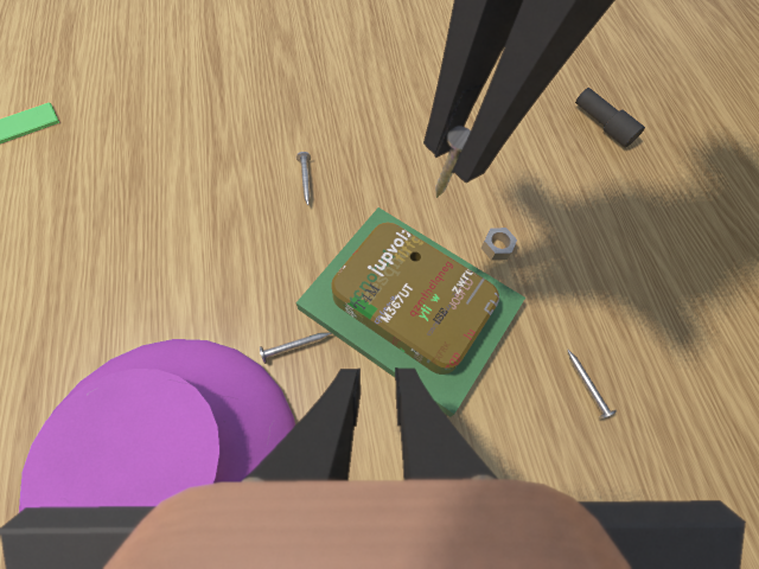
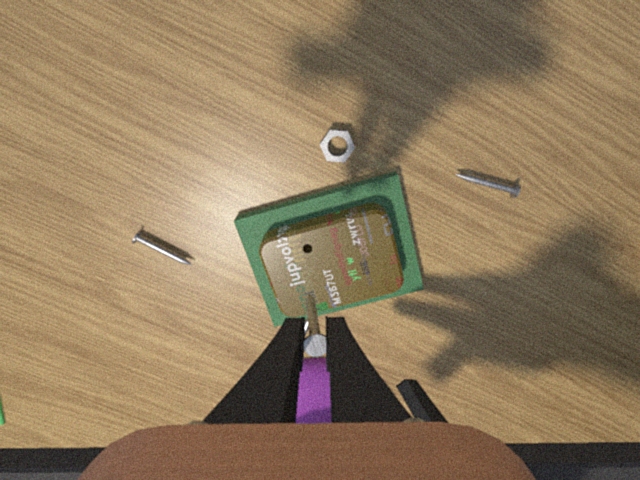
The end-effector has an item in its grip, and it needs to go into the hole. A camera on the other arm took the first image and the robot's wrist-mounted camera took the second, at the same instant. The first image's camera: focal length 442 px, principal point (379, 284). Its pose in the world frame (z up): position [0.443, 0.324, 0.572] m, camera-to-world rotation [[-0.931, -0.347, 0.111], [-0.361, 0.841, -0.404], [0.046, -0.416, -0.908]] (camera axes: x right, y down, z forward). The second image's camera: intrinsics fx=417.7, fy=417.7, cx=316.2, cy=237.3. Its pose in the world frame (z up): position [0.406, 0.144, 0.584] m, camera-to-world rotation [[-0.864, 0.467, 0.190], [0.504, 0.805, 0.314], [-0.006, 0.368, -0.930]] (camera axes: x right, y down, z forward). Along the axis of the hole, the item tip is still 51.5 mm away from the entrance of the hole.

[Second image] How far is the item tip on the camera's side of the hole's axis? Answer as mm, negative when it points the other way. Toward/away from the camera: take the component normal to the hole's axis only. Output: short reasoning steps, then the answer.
The second image: tip at (309, 294), hole at (307, 248)
The first image: tip at (436, 197), hole at (415, 256)
Let g be the gap along the axis, d the offset away from the second image's camera, and s the offset to the right in the second image
s ≈ 2.2 mm
In the second image it looks 19.1 mm out along the axis: 0.39 g + 0.92 d - 0.01 s = 19.1
In the first image it looks 24.6 mm out along the axis: 0.49 g - 0.67 d - 0.57 s = 24.6
Solving: g = 51.4 mm, d = -1.0 mm
So: 1.0
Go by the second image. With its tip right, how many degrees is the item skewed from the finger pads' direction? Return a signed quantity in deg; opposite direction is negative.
-5
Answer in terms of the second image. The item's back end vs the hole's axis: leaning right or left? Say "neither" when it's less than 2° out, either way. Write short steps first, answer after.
Tip at (309, 294)
30 mm back along its center line: (315, 336)
If it were straight, that would be at (307, 336)
The difference has a component of 7.6 px right
At about 2.83 px/mm, that's 7.6 / 2.83 = 2.7 mm
Its back end leans asin(2.7 / 30) = 5° that way, so its tip points left
So: Right
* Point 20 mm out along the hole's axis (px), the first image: (420, 236)
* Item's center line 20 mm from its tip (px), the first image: (449, 166)
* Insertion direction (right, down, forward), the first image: [-0.05, 0.42, 0.91]
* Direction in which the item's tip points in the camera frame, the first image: [-0.10, 0.35, 0.93]
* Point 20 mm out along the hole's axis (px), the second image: (306, 264)
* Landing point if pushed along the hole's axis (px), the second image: (311, 246)
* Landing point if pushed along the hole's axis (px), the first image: (419, 258)
